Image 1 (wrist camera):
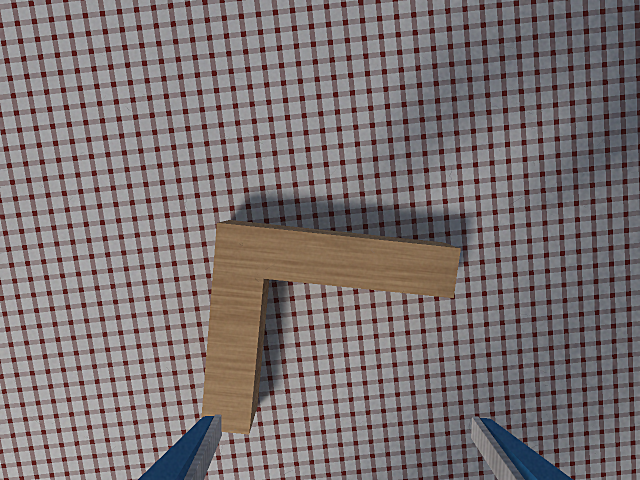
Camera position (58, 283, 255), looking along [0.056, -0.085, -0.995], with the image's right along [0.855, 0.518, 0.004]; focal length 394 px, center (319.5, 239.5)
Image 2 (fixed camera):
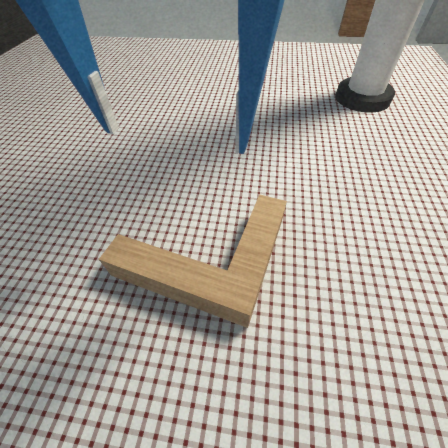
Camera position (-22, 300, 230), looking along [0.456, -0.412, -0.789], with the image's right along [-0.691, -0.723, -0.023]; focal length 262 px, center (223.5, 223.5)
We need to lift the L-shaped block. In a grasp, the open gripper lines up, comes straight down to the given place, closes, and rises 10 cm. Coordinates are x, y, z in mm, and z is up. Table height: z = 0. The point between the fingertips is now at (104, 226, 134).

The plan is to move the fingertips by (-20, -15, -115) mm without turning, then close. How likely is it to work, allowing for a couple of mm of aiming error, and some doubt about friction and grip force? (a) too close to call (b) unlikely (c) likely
b

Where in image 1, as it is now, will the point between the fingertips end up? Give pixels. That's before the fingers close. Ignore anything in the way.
(293, 322)

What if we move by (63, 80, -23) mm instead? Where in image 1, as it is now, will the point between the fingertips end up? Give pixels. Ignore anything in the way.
(595, 299)

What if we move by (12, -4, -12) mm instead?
(367, 431)

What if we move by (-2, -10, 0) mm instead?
(325, 449)

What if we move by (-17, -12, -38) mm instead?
(291, 378)
